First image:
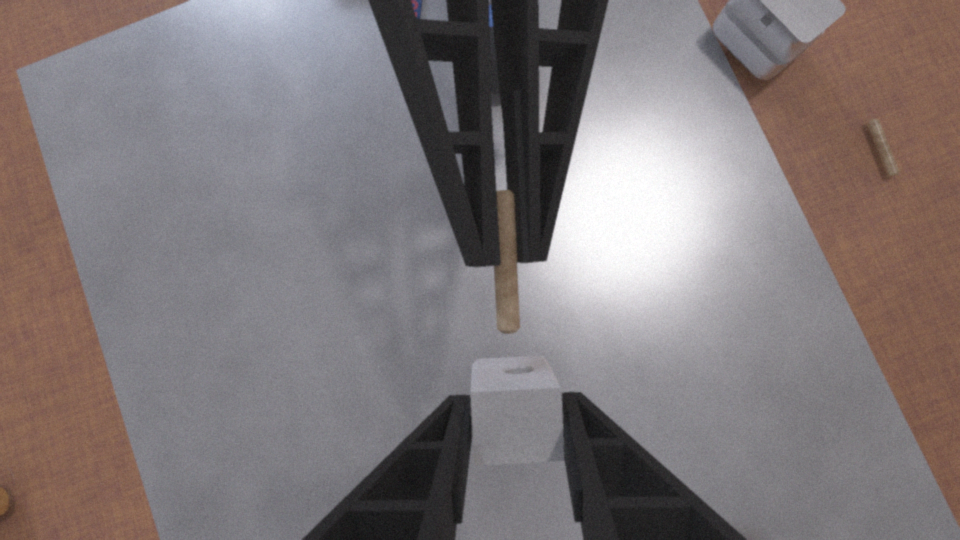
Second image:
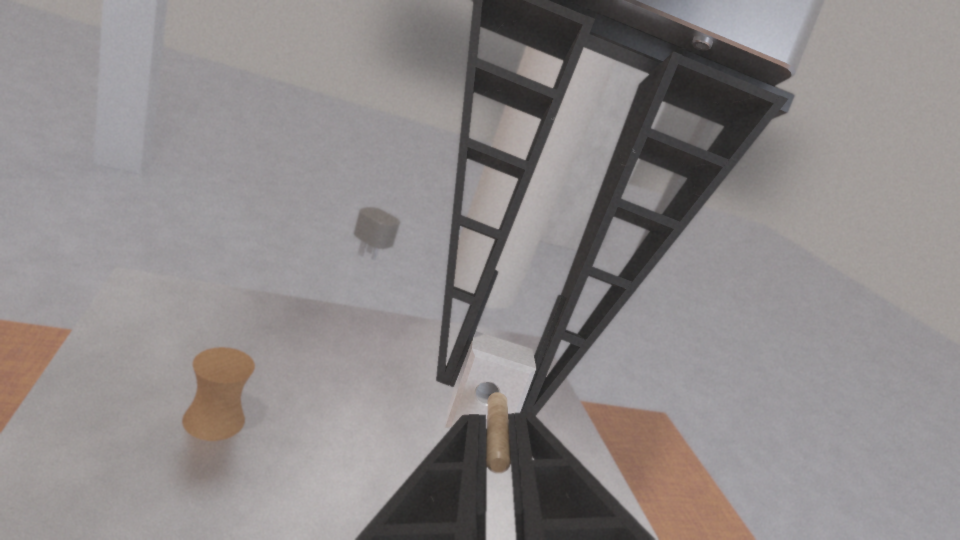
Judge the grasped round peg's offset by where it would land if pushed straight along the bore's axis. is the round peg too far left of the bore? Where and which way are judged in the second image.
no
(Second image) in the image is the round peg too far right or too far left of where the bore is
too far right
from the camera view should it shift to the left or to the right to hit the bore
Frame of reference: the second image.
to the left
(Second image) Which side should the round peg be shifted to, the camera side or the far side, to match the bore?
The far side, 2.3 mm.
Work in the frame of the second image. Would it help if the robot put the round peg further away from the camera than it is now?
Yes
